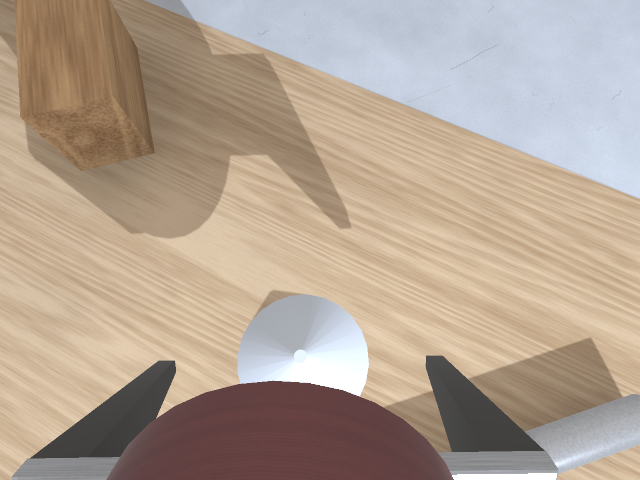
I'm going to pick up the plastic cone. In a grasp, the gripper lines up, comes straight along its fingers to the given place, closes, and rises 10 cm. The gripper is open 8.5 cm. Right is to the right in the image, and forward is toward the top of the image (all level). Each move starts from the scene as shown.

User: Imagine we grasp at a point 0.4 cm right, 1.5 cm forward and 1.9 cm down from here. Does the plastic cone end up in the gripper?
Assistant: No.

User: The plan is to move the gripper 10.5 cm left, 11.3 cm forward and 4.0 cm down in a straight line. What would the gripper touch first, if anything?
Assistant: The table
